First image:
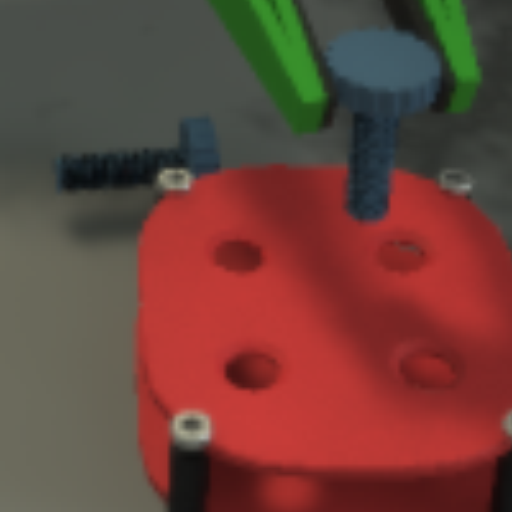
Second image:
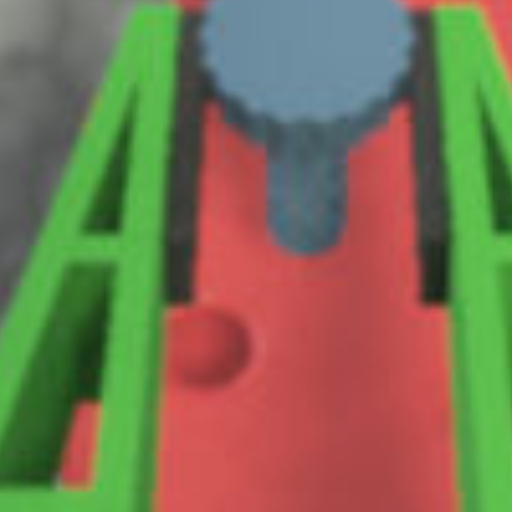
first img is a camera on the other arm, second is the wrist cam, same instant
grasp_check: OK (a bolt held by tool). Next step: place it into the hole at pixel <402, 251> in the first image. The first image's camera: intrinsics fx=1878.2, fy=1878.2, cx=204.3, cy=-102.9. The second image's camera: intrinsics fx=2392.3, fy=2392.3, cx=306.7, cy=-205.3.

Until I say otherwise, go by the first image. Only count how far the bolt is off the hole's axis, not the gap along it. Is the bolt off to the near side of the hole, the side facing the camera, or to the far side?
near
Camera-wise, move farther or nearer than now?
Farther
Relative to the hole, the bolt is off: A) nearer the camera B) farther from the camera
A
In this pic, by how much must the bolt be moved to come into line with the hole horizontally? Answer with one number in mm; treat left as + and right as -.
-5.3 mm
